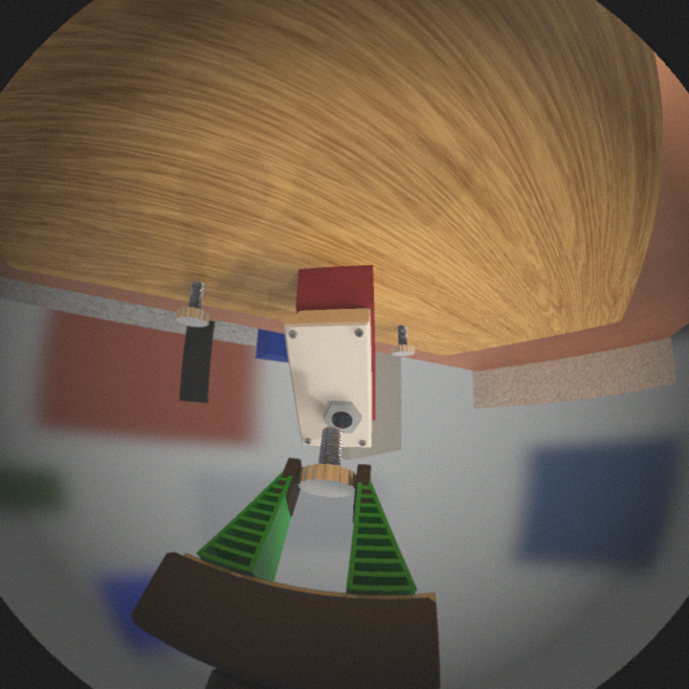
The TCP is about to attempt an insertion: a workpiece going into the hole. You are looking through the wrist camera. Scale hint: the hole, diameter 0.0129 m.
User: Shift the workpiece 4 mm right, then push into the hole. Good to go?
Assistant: No. Swing the workpiece's tail end 6° left and 20° closer to the camera, pivoting on its tip. Then make that move, and push it straight in.
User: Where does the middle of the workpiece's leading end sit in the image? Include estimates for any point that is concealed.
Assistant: (332, 431)
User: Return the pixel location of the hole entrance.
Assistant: (342, 420)
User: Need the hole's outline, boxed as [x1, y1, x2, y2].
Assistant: [331, 411, 352, 428]
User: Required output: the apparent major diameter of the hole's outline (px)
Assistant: 21 px
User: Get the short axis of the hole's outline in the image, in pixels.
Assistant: 17 px
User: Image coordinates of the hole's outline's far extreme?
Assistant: (340, 428)
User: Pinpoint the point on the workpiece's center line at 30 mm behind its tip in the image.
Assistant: (327, 480)
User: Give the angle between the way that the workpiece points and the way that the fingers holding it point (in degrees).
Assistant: 21°
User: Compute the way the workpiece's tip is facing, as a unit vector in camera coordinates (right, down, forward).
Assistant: [0.06, -0.65, 0.76]
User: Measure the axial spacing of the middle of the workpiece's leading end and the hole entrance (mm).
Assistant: 12 mm
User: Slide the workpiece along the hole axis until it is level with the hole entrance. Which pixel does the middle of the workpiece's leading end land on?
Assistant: (335, 419)
